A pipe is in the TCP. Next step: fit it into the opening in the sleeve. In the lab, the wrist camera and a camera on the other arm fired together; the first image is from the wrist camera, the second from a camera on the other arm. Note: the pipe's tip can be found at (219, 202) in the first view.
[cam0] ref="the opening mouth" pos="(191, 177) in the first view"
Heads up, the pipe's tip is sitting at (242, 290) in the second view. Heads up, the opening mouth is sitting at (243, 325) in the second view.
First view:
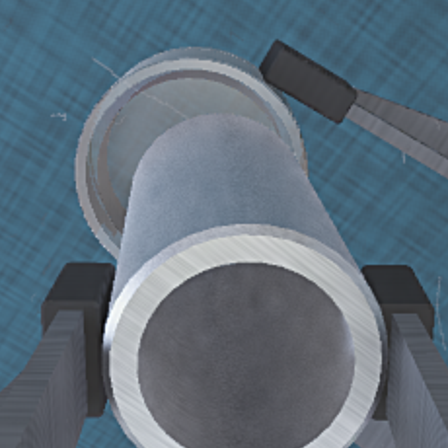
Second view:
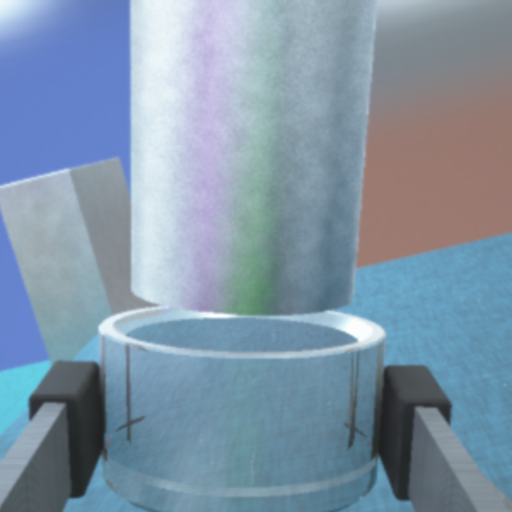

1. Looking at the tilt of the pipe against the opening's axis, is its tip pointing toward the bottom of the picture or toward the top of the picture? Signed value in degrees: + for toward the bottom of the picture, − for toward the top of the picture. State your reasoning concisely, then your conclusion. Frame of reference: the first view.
Tip at (219, 202)
50 mm back along its center line: (232, 280)
If it were straight, that would be at (212, 276)
The difference has a component of 3.6 px toward the bottom of the picture
At about 6.37 px/mm, that's 3.6 / 6.37 = 0.6 mm
Its back end leans asin(0.6 / 50) = 1° that way, so its tip points toward the top of the picture
Final answer: -1

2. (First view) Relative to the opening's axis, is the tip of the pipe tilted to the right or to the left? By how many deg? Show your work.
Tip at (219, 202)
50 mm back along its center line: (232, 280)
If it were straight, that would be at (212, 276)
The difference has a component of 19.7 px to the right
At about 6.66 px/mm, that's 19.7 / 6.66 = 3.0 mm
Its back end leans asin(3.0 / 50) = 3° that way, so its tip points to the left
Final answer: Left, 3 degrees

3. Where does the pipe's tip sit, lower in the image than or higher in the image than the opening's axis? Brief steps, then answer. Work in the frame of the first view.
Tip at (219, 202), opening at (191, 177)
Gap along the axis ≈ 6.7 mm
Pushed straight in, it lands at (219, 194)
Its miss has a component of 17.5 px toward the bottom of the picture
Scale that way ≈ 4.88 px/mm
Offset = 17.5 / 4.88 = 3.6 mm
Final answer: Lower
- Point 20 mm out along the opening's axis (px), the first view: (186, 199)
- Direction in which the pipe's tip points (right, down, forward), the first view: [-0.05, -0.34, 0.94]
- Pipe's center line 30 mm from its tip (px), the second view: (250, 87)
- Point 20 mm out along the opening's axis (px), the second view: (245, 201)
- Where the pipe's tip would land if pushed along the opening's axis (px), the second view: (241, 333)

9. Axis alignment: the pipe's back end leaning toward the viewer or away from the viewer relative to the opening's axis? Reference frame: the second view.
Toward

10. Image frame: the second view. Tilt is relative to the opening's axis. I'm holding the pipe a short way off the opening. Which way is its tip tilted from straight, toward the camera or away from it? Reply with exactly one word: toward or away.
away
